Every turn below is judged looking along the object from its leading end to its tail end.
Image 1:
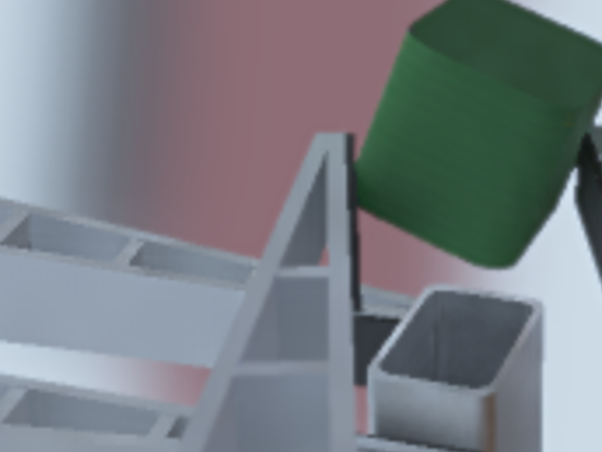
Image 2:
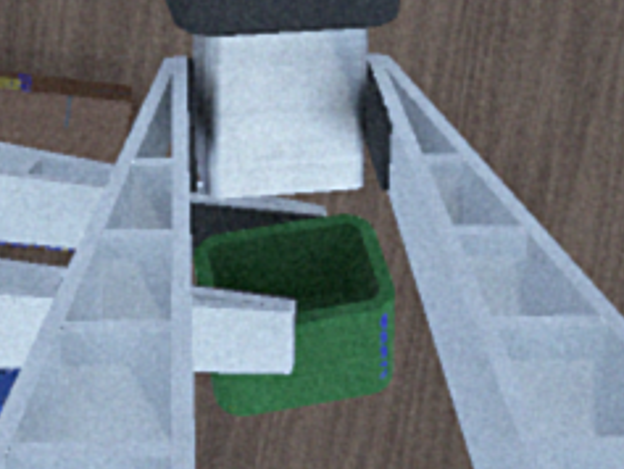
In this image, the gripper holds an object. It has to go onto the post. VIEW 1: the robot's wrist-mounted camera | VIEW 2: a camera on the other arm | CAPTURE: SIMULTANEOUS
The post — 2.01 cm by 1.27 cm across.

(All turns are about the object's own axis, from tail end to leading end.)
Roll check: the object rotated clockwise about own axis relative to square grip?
no
